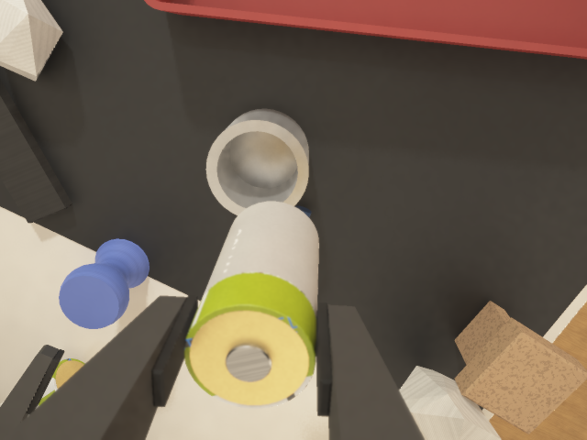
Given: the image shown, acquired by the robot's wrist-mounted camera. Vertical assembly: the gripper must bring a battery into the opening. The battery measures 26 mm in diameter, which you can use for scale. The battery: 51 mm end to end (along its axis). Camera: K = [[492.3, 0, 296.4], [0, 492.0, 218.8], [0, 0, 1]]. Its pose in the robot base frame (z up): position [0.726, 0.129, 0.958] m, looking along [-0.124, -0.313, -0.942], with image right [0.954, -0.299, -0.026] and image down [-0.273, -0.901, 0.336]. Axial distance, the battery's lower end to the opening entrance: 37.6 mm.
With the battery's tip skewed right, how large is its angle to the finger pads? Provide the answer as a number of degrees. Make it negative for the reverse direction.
1

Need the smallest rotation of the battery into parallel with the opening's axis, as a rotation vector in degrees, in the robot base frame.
[-5, 3, 0]

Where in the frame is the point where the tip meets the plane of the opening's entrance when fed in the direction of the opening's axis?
(281, 202)

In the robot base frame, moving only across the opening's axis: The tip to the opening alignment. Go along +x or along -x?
-x

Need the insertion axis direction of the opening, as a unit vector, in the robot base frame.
[0.00, 0.00, -1.00]

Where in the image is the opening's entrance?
(257, 171)

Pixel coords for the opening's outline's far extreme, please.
(247, 208)

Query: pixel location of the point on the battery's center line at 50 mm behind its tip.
(249, 360)

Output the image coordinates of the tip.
(273, 242)

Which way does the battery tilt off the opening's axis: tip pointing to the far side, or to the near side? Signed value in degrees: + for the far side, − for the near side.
-6

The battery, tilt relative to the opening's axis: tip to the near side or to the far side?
near side

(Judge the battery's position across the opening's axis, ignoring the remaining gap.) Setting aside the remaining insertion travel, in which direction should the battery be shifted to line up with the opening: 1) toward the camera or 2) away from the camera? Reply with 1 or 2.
1

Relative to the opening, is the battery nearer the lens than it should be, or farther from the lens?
Farther

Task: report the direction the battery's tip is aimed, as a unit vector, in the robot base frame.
[0.06, 0.08, -1.00]

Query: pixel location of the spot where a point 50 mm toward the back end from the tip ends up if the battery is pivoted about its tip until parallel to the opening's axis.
(255, 341)

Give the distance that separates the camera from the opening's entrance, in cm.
17.5 cm

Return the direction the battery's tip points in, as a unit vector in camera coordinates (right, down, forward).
[0.05, -0.42, 0.91]

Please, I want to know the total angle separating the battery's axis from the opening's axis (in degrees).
6 degrees
